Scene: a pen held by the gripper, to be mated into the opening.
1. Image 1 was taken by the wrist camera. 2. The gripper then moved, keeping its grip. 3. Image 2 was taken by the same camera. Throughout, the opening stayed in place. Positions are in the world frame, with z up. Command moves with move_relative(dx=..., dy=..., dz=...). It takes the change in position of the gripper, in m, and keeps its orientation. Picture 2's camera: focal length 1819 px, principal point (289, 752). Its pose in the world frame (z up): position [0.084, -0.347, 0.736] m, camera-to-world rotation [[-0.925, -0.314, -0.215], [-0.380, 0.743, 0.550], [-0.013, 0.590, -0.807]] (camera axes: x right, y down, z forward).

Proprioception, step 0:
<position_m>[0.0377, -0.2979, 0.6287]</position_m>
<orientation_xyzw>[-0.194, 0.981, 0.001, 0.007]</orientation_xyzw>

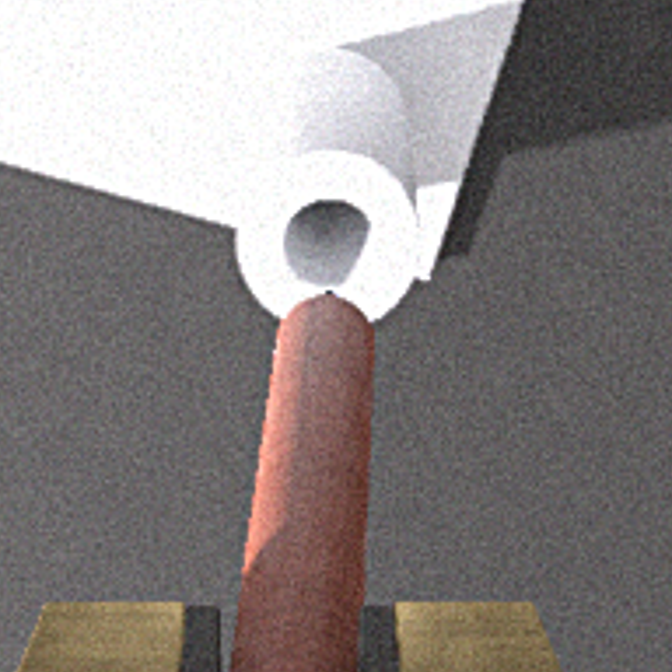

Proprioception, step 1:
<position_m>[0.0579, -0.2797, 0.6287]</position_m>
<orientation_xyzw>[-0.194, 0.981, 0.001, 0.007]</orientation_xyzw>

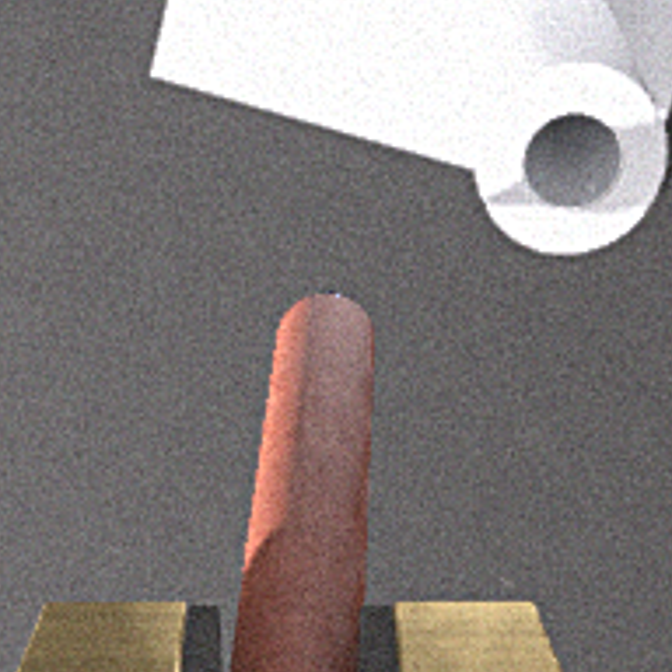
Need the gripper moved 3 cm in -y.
move_relative(dx=0.0000, dy=-0.0300, dz=0.0000)
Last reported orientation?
[-0.194, 0.981, 0.001, 0.007]
